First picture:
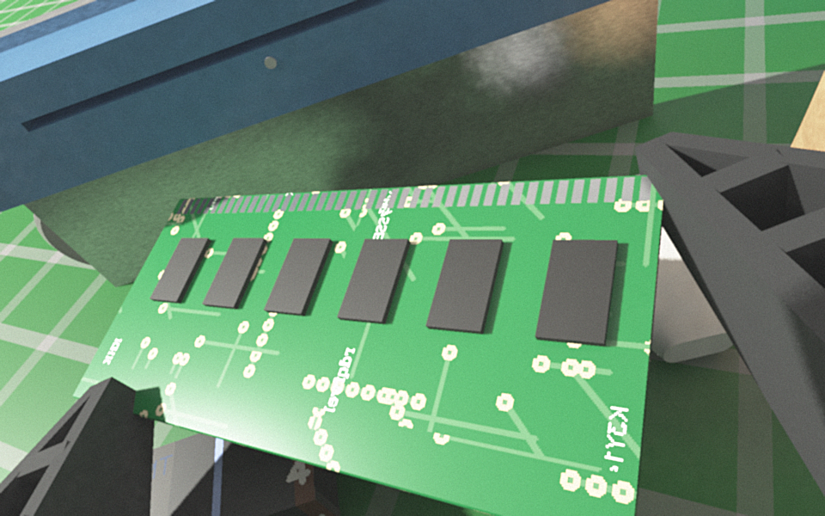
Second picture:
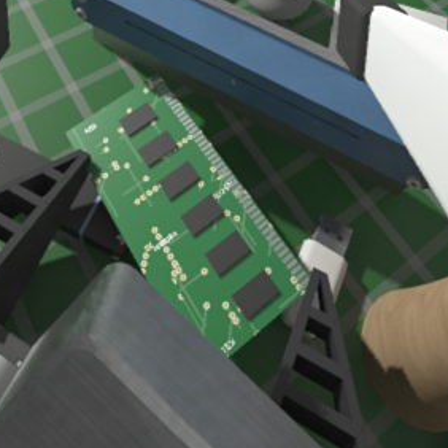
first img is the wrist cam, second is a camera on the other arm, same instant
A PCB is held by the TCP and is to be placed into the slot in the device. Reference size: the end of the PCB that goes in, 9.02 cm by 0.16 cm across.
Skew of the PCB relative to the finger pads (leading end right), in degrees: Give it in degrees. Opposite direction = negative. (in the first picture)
29
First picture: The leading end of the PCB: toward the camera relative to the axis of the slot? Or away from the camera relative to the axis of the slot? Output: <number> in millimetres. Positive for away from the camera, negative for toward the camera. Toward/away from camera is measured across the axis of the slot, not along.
14
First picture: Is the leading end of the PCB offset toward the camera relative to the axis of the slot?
No
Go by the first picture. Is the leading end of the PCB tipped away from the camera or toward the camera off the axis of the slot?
Toward
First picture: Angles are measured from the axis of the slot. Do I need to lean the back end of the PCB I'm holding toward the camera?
Yes.
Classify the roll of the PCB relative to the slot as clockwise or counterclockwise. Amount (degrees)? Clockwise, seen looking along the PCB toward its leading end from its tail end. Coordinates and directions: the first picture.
Counterclockwise, 9°
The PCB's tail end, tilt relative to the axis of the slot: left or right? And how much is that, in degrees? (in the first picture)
Left, 20°
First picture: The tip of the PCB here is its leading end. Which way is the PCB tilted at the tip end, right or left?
Right
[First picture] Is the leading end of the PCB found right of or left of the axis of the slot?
Right
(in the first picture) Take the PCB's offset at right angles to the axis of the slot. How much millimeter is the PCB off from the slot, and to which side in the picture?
16 mm to the right
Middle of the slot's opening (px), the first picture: x=260, y=41
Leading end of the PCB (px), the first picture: x=362, y=191
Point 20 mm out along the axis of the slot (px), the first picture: x=251, y=103
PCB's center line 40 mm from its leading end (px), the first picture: x=269, y=439
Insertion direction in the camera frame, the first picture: [-0.14, -0.71, 0.69]
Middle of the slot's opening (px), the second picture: x=236, y=76
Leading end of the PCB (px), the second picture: x=225, y=164
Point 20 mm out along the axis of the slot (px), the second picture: x=211, y=123
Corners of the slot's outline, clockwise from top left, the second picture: x=130, y=22, x=355, y=134, x=353, y=137, x=130, y=25
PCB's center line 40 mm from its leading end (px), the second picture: x=128, y=236
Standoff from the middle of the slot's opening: 22 mm
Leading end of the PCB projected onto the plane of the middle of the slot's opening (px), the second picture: x=250, y=114
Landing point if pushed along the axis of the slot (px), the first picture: x=353, y=120
